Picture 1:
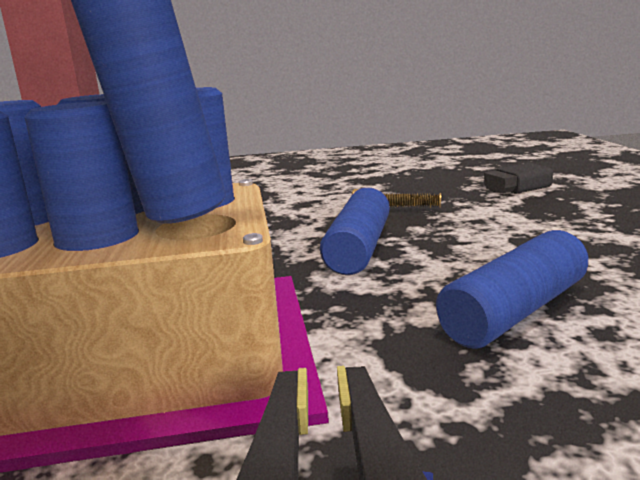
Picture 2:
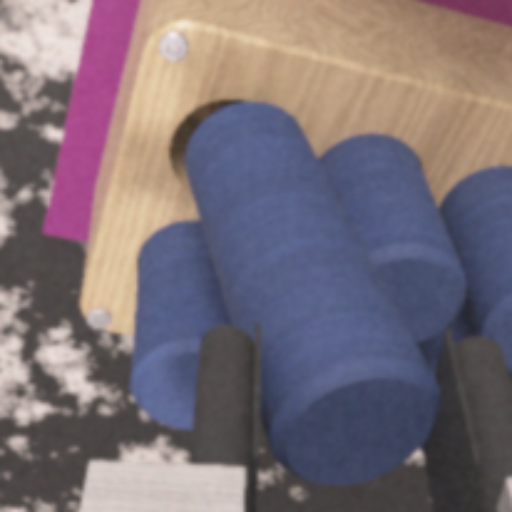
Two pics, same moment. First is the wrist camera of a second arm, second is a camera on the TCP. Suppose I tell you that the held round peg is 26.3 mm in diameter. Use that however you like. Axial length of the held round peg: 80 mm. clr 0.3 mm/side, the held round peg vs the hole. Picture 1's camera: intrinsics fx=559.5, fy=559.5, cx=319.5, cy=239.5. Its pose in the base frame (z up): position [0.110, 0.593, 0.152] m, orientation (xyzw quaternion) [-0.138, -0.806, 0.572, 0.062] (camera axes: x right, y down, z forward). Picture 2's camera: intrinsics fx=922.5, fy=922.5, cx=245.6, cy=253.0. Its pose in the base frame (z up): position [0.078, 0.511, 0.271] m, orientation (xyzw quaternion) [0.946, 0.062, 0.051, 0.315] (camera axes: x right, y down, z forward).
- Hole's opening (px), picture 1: [196, 226]
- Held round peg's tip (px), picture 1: [188, 209]
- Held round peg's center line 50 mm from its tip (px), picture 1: [138, 50]
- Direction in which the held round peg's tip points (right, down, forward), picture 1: [0.20, 0.90, 0.39]
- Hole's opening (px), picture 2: [230, 153]
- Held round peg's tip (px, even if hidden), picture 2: [244, 152]
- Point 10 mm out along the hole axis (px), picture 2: [232, 177]
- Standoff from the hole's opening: 0.76 cm
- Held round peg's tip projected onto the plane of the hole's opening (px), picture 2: [242, 134]
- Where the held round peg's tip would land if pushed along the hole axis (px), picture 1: [191, 231]

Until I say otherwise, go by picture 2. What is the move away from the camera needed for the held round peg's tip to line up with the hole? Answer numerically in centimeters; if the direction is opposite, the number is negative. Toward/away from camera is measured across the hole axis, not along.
0.44

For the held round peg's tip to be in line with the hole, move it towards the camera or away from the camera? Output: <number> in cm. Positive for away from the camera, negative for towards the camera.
0.44

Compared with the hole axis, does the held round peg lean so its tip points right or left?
Left

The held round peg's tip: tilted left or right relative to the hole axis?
Left

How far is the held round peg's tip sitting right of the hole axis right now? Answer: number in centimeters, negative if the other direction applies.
0.31

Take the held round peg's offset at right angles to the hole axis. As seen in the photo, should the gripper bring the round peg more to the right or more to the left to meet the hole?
It should bring it more to the left.

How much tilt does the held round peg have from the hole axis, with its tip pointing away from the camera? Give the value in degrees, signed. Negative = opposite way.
-1.0

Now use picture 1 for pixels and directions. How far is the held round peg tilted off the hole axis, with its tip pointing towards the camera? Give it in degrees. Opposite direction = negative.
-1.5

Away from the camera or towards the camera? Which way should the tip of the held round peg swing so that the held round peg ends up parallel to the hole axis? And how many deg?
Towards, 1.5°
